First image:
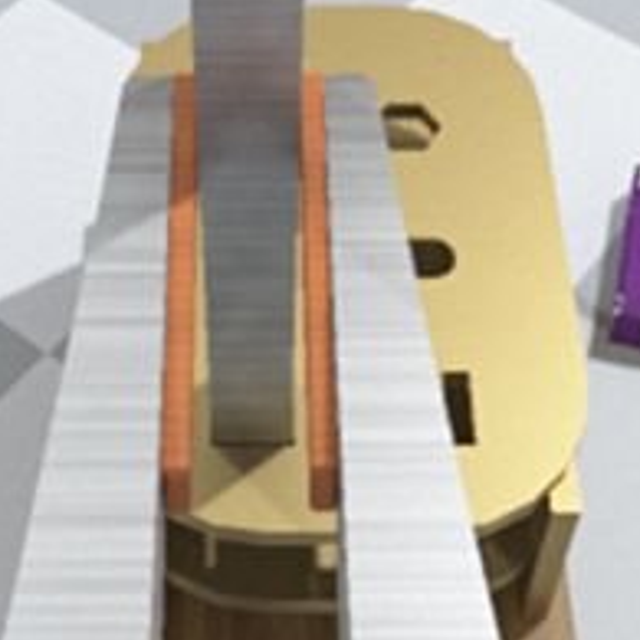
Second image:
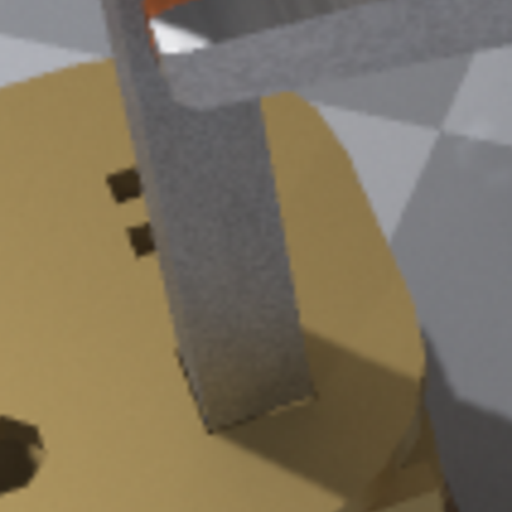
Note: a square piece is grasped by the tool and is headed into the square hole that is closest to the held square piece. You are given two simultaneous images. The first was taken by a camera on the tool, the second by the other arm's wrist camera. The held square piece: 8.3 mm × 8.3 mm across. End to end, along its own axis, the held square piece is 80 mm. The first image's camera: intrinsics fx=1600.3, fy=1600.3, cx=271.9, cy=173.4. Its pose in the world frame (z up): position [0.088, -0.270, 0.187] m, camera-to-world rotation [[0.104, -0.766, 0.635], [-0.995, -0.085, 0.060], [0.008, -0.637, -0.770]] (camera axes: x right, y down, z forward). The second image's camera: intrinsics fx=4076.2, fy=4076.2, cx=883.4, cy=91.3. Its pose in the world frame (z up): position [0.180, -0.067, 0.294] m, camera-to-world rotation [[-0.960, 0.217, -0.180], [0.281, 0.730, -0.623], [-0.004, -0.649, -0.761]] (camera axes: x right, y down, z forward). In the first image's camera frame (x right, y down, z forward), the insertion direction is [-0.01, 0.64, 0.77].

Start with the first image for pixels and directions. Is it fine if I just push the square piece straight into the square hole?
Yes. It's lined up and straight, so slide it straight in.
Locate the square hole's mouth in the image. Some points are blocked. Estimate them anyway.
(252, 409)
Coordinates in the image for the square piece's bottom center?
(251, 408)
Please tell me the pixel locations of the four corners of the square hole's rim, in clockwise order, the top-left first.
(210, 374), (292, 373), (294, 446), (209, 446)
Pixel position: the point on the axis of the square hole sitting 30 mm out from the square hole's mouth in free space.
(251, 236)
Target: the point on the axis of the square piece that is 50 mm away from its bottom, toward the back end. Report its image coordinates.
(248, 85)
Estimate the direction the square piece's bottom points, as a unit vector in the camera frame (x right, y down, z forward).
[-0.01, 0.64, 0.77]
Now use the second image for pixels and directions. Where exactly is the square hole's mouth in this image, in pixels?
(246, 374)
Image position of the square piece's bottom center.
(245, 373)
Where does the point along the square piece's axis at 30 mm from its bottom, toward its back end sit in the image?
(195, 122)
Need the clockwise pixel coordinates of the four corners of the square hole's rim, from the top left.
(174, 349), (283, 314), (318, 398), (207, 435)
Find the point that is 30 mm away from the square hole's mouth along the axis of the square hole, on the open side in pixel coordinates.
(194, 123)
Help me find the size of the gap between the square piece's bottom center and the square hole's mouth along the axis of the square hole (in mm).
0 mm
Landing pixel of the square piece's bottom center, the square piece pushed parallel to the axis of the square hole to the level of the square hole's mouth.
(246, 374)
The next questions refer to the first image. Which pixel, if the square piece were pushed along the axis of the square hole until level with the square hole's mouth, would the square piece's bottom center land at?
(251, 409)
